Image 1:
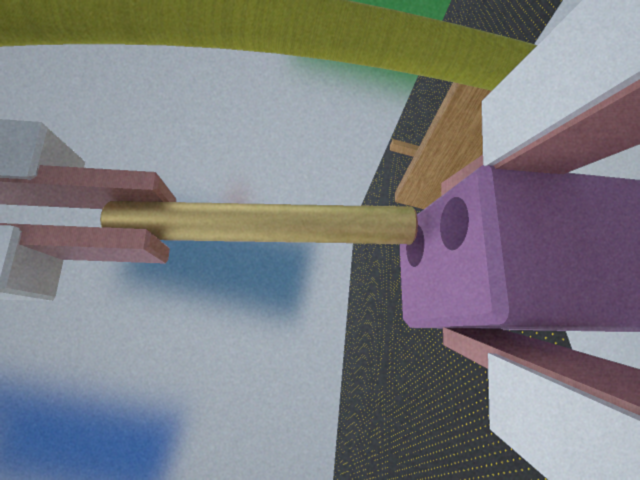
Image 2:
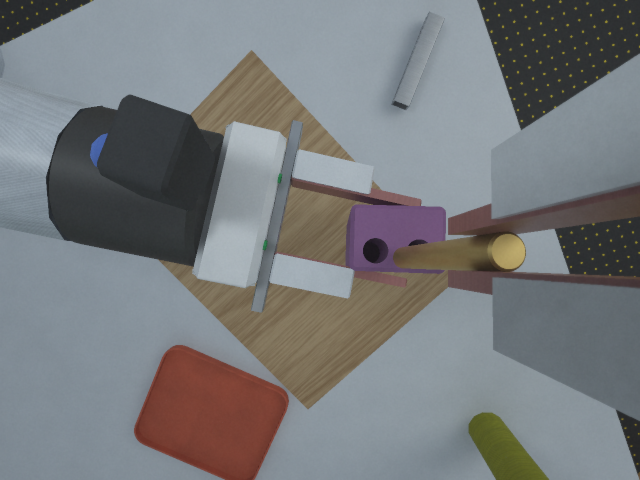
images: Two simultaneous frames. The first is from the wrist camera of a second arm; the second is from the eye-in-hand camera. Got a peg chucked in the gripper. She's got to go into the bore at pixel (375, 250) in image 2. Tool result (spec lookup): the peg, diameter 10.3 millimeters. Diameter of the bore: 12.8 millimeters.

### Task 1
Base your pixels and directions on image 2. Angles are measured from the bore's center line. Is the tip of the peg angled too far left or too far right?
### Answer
Too far left
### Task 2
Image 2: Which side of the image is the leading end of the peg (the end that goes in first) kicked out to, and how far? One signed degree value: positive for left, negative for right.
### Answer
8°
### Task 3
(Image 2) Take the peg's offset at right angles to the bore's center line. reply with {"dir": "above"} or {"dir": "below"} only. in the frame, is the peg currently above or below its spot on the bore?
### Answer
{"dir": "below"}
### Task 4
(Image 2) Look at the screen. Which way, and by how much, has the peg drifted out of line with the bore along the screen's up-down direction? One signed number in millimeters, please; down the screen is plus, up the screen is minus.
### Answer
+4 mm
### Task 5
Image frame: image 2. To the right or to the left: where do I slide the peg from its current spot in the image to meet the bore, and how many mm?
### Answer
To the left, 13 mm
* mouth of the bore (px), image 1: [453, 223]
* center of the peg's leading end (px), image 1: [412, 225]
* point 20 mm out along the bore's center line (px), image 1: [372, 217]
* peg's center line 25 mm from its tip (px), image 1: [321, 223]
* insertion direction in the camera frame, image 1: [0.99, 0.06, 0.15]
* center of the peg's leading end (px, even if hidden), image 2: [402, 257]
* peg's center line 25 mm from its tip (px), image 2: [422, 256]
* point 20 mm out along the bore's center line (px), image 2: [380, 248]
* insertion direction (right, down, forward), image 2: [0.05, 0.07, 1.00]
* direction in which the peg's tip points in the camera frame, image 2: [-0.09, 0.07, 0.99]
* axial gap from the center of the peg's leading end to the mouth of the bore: 4 mm
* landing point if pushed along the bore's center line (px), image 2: [401, 257]
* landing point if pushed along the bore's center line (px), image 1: [427, 226]
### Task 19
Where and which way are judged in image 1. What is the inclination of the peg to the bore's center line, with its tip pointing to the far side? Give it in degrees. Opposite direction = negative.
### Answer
-7
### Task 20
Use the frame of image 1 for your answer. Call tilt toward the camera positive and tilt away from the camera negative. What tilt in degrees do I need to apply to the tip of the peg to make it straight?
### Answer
-7°
